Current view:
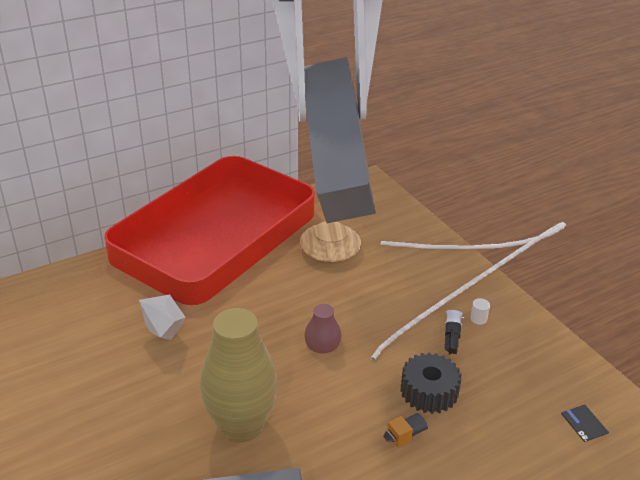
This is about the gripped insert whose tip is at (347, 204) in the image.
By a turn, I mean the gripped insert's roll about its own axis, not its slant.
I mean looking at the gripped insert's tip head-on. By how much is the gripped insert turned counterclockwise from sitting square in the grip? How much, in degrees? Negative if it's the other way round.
14
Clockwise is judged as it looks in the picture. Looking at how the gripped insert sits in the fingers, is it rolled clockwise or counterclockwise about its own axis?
Counterclockwise
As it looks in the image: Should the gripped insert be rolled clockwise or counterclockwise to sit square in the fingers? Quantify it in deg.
14° clockwise
